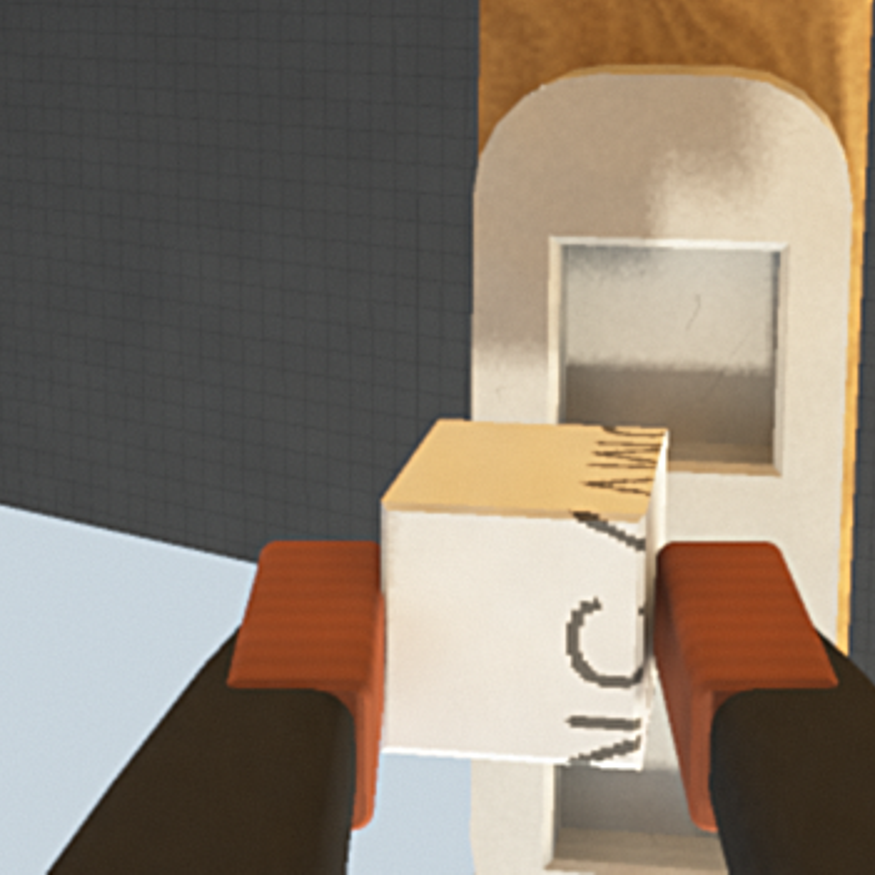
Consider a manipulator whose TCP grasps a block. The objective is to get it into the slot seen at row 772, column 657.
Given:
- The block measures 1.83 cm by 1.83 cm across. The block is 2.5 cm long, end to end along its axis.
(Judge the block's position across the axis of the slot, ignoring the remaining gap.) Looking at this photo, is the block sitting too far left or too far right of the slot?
It's sitting too far left.

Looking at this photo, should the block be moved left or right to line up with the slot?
It should be moved right.
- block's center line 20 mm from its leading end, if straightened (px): (518, 613)

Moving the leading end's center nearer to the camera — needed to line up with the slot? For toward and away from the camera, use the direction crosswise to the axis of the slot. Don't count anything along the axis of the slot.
no

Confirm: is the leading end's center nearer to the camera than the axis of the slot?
yes
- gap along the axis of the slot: 18.0 mm
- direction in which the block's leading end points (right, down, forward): [0.16, -0.17, 0.97]
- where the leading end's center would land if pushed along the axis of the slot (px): (574, 474)
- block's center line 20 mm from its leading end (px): (519, 614)

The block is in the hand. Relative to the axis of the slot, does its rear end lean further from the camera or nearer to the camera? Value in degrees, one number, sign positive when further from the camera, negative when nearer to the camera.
0
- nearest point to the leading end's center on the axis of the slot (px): (643, 860)
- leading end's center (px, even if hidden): (551, 532)
